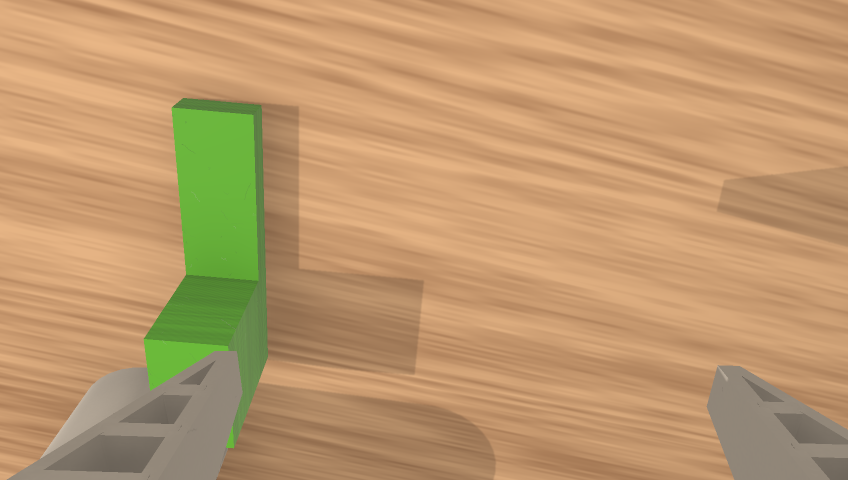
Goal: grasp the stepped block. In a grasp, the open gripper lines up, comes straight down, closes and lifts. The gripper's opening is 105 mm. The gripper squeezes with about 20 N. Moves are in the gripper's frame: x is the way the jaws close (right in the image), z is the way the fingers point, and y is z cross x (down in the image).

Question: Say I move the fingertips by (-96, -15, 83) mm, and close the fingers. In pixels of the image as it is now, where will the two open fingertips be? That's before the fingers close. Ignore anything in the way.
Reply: (4, 163) and (329, 171)

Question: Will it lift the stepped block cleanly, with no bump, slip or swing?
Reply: No

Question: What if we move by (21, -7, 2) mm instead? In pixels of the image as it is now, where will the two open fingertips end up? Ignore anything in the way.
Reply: (333, 342) and (812, 356)

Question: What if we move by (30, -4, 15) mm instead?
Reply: (379, 322) and (821, 335)

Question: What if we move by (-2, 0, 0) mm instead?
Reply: (232, 372) and (704, 386)

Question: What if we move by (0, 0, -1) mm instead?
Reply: (239, 373) and (712, 387)

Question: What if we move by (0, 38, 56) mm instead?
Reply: (298, 357) and (625, 366)

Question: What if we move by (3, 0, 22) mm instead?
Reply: (274, 317) and (692, 329)

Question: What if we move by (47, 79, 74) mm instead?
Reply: (440, 420) and (723, 428)
